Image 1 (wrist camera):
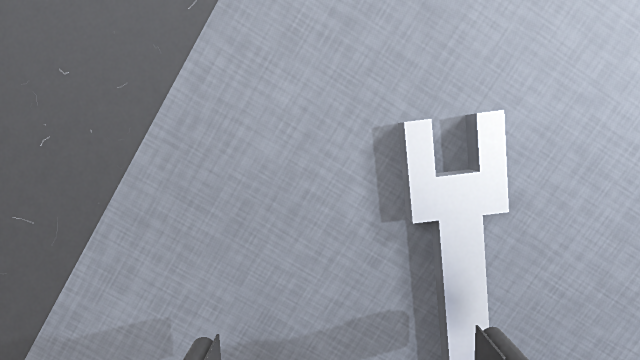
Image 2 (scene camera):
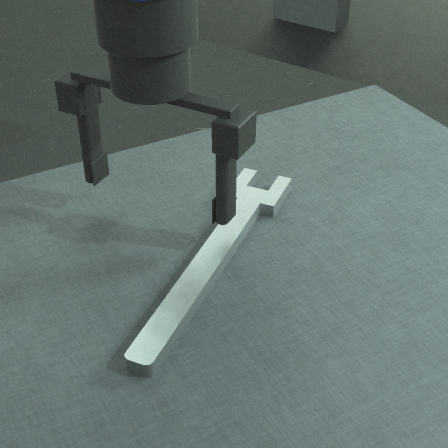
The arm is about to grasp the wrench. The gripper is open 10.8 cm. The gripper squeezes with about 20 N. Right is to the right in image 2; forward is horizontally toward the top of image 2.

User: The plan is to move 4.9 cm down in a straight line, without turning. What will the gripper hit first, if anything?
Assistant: The wrench
